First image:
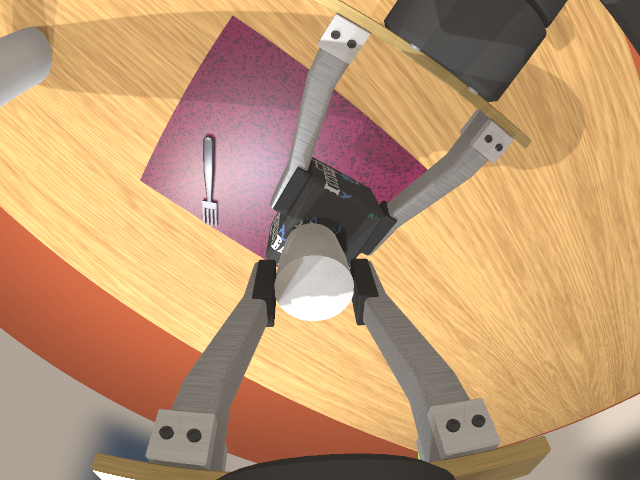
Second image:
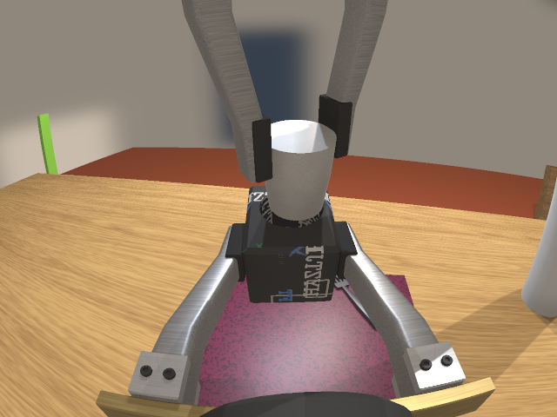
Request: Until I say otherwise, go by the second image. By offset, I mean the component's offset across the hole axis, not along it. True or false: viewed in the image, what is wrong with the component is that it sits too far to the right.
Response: True

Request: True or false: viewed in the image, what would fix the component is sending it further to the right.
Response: False

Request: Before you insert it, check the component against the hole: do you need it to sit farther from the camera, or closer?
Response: Closer

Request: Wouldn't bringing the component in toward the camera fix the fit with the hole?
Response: Yes

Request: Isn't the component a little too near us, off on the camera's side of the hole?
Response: No
